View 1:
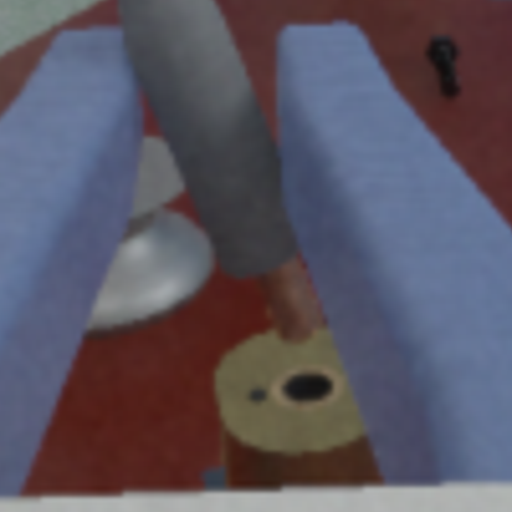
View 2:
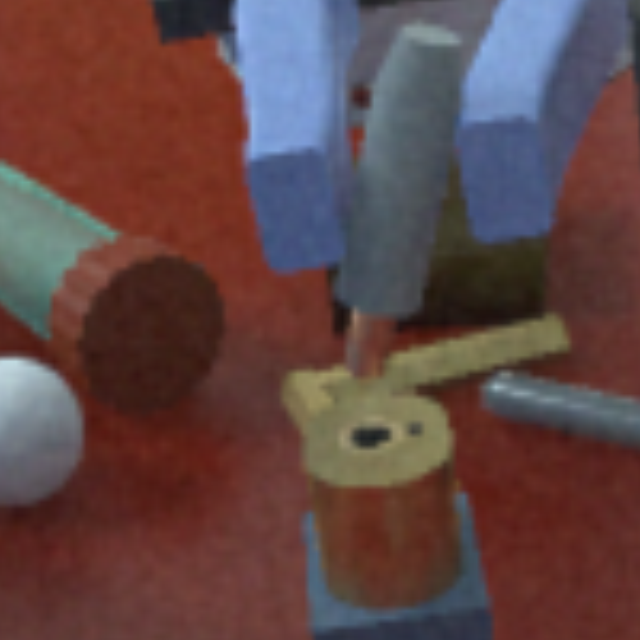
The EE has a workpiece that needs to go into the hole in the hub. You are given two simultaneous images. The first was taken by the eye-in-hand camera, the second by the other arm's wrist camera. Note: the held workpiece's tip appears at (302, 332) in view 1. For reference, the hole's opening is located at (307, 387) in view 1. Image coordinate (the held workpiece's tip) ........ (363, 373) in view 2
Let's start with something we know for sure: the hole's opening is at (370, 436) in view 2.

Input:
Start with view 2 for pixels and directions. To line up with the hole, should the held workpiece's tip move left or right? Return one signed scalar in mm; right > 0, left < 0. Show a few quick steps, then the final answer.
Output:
Leading end at (363, 373), hole at (370, 436)
Gap along the axis ≈ 8.1 mm
Pushed straight in, it lands at (370, 428)
Its miss has a component of 1.6 px right
Scale that way ≈ 7.8 px/mm
Offset = 1.6 / 7.8 = 0.2 mm
Answer: -0.2
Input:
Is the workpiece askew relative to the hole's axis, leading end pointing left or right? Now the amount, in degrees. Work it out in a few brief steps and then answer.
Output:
Leading end at (363, 373)
30 mm back along its center line: (406, 156)
If it were straight, that would be at (336, 151)
The difference has a component of 68.3 px right
At about 8.42 px/mm, that's 68.3 / 8.42 = 8.1 mm
Its tail end leans asin(8.1 / 30) = 16° that way, so its leading end points left
Answer: Left, 16°
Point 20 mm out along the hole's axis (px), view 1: (291, 225)
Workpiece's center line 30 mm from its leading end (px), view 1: (200, 95)
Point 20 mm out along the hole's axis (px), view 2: (352, 295)
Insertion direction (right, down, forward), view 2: [0.04, 0.86, 0.51]
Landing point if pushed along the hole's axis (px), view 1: (309, 397)
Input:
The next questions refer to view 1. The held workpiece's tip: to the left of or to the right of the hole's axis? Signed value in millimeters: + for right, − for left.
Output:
0.1
